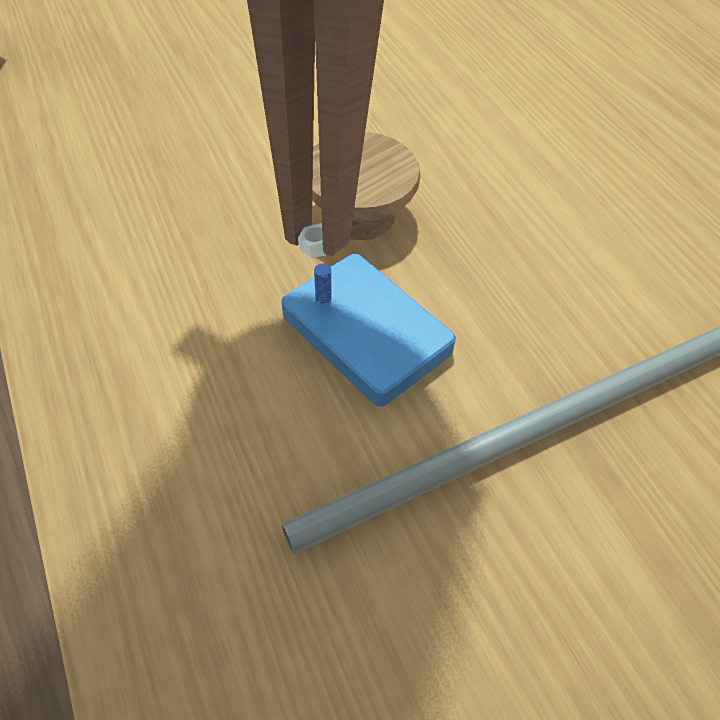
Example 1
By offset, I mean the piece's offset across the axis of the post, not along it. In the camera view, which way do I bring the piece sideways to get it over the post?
To the right

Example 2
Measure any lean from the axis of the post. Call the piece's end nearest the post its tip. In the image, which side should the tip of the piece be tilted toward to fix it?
Left

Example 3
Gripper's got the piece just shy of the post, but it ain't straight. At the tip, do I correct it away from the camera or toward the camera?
Away

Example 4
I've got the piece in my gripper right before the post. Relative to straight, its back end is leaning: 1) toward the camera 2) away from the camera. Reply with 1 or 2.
2

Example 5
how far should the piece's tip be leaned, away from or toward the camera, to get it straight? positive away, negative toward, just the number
+5°

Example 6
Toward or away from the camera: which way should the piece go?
Away from the camera

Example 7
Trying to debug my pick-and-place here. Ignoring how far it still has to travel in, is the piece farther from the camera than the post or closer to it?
Closer

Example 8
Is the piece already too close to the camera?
Yes
